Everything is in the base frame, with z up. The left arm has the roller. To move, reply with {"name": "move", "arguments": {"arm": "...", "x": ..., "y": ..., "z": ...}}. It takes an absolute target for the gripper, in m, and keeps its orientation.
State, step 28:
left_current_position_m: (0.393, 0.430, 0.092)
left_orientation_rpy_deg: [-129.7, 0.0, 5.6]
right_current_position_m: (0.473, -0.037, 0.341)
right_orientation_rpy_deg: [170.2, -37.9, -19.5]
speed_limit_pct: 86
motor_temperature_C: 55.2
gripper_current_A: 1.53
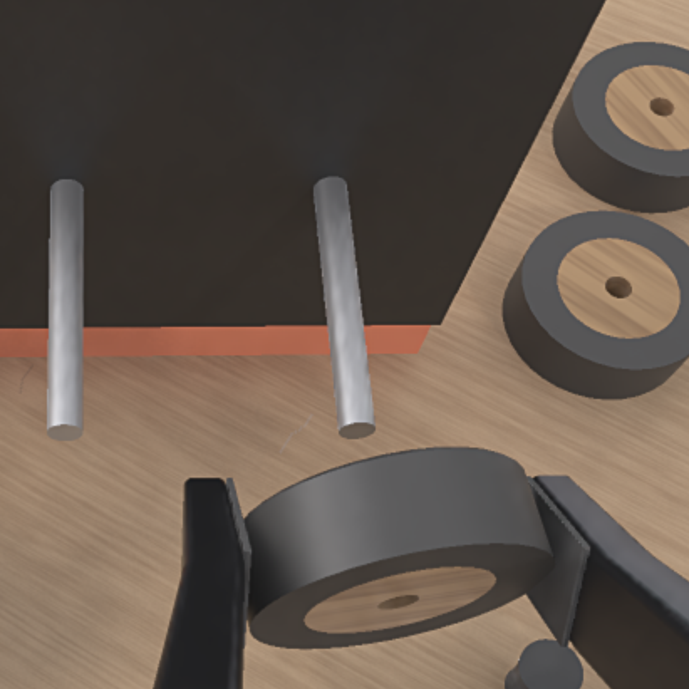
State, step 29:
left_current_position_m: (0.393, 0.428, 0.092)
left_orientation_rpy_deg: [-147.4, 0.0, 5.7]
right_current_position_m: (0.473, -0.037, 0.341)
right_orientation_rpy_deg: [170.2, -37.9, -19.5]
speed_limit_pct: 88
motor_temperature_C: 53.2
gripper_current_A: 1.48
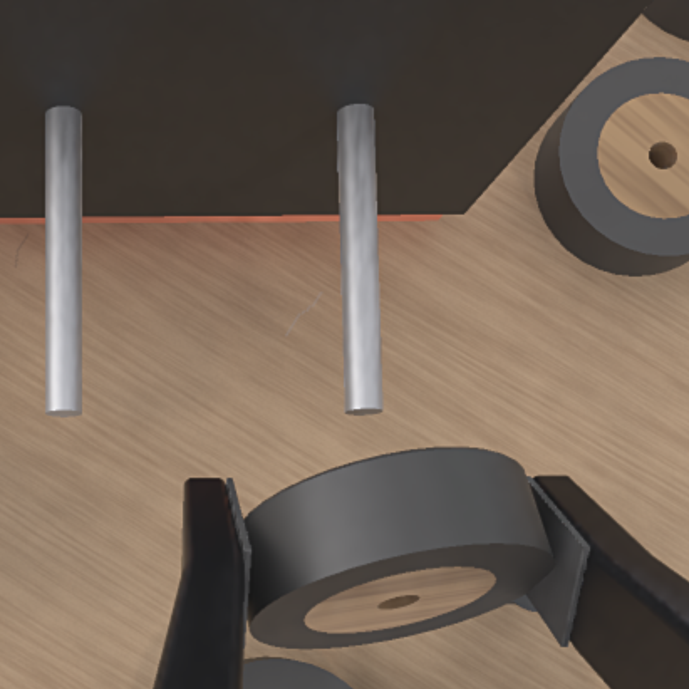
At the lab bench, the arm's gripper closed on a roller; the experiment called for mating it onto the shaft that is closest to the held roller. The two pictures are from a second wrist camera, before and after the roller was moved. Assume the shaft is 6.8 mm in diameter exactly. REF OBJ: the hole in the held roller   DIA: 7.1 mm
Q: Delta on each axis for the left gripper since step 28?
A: (0.000, -0.002, 0.000)
